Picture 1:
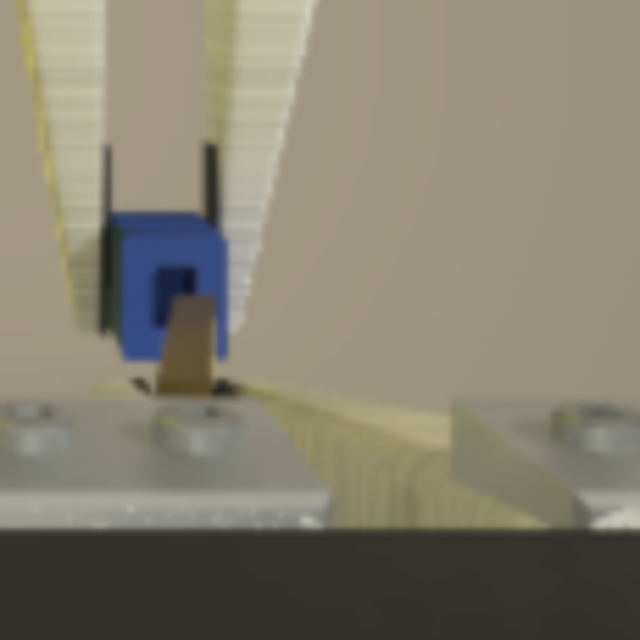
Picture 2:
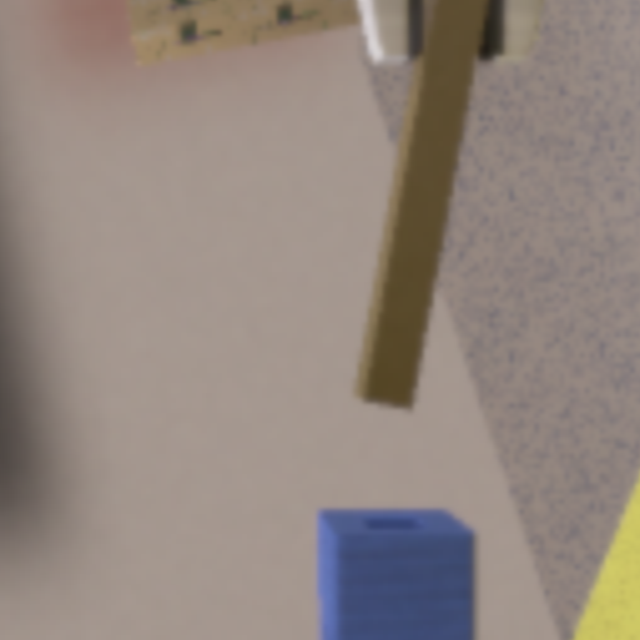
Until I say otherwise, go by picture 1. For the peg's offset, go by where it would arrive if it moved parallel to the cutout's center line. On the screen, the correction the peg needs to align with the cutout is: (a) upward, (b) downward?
(a) upward

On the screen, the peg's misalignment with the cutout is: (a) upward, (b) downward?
(b) downward

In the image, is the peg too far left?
No

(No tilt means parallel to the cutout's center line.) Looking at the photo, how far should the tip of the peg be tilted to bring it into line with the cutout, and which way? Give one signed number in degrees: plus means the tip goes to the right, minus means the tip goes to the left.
-10°
